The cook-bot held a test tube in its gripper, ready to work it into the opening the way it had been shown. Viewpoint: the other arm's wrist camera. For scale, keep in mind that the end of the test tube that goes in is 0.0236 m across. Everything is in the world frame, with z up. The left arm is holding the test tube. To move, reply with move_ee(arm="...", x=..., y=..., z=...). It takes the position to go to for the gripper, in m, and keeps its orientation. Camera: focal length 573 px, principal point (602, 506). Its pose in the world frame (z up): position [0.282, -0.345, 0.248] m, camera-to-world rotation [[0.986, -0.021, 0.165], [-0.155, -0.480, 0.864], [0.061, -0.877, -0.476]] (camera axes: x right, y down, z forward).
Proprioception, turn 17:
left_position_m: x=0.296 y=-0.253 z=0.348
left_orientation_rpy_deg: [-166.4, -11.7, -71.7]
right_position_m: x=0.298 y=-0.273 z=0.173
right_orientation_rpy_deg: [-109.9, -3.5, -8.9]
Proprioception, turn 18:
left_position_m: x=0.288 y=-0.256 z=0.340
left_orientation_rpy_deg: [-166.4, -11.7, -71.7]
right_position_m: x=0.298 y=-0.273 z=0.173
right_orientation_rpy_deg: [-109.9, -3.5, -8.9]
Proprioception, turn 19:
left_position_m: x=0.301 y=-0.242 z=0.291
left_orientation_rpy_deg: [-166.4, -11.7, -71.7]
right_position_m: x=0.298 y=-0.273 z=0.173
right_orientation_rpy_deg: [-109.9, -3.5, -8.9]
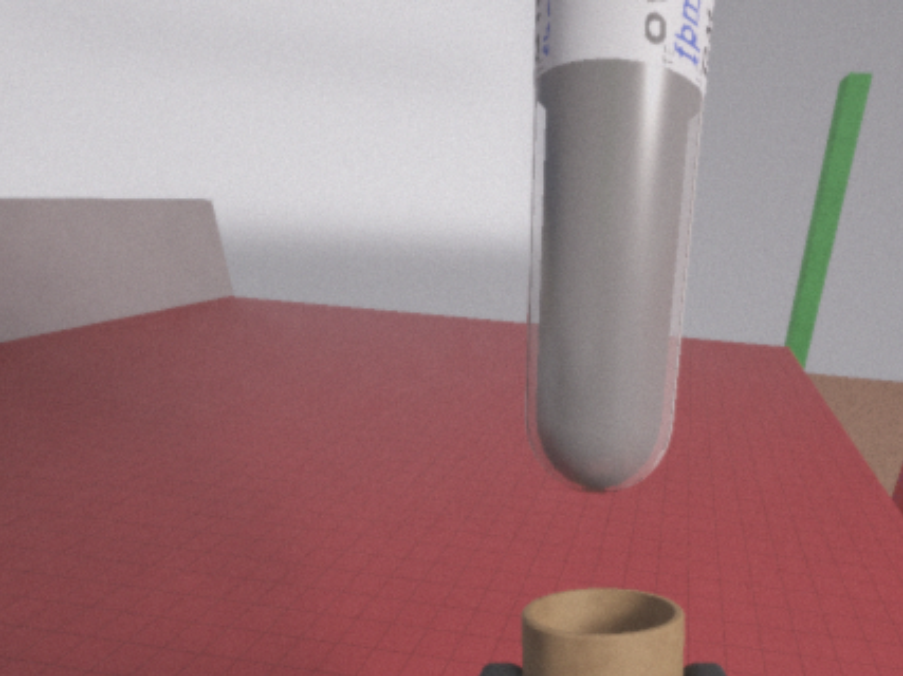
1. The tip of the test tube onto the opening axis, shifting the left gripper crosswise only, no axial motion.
move_ee(arm="left", x=0.303, y=-0.240, z=0.290)
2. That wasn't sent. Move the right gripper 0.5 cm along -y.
move_ee(arm="right", x=0.298, y=-0.278, z=0.173)
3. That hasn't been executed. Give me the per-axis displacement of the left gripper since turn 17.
x=0.005 y=0.011 z=-0.057
